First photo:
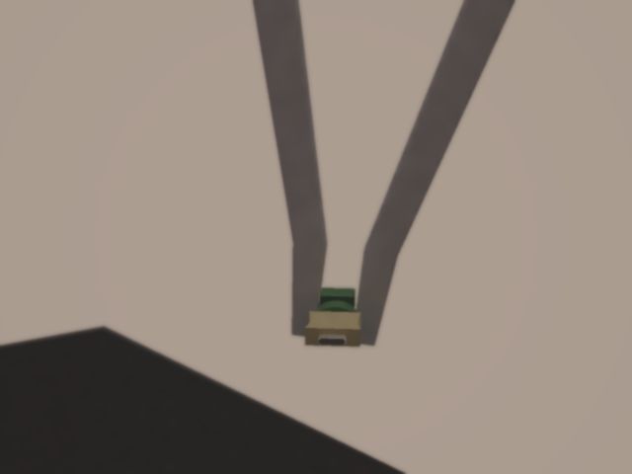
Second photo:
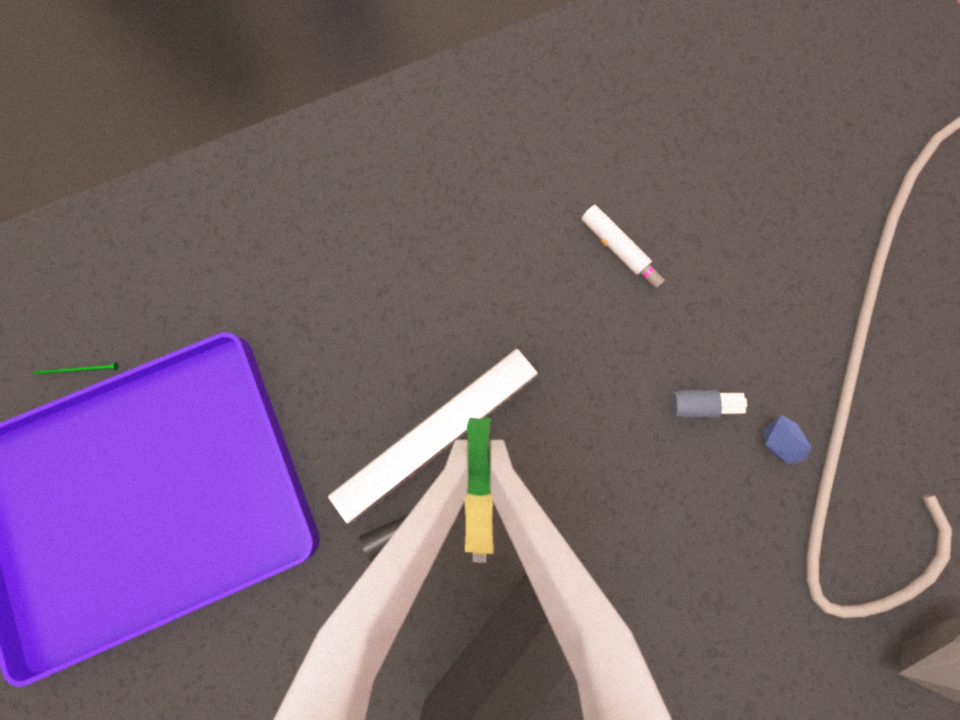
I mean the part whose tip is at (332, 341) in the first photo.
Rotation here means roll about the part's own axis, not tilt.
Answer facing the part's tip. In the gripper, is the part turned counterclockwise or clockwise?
counterclockwise
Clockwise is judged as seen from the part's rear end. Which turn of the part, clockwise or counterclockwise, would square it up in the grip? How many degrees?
counterclockwise, 6 degrees
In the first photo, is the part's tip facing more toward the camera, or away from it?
toward
